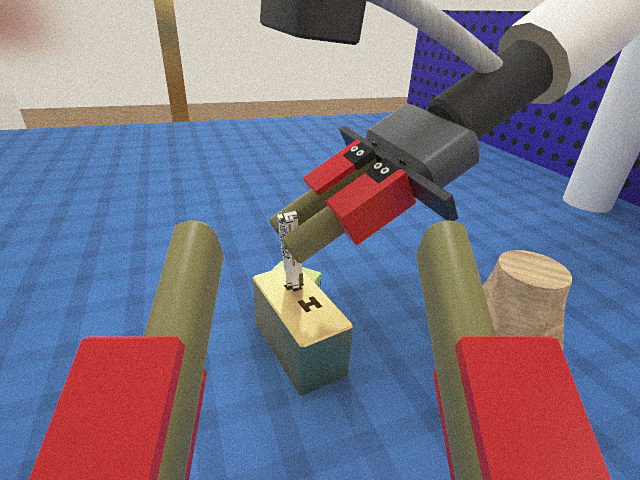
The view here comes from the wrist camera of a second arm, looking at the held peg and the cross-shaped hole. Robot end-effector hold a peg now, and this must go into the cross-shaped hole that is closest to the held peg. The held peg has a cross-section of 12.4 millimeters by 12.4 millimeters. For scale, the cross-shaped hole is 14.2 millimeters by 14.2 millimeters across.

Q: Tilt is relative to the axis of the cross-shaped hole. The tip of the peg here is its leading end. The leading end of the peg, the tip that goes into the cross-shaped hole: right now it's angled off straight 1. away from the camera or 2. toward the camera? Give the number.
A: 1
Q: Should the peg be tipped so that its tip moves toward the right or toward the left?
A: Its tip should move toward the left.
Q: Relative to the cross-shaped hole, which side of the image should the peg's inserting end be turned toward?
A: Left
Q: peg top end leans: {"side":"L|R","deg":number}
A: {"side":"L","deg":5}
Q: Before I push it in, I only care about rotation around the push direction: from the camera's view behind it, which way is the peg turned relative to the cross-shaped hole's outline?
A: Clockwise
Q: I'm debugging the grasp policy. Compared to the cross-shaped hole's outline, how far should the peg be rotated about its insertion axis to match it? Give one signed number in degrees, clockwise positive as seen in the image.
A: -14°
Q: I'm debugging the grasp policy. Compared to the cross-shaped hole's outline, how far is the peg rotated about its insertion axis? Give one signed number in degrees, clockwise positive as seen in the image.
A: 14°
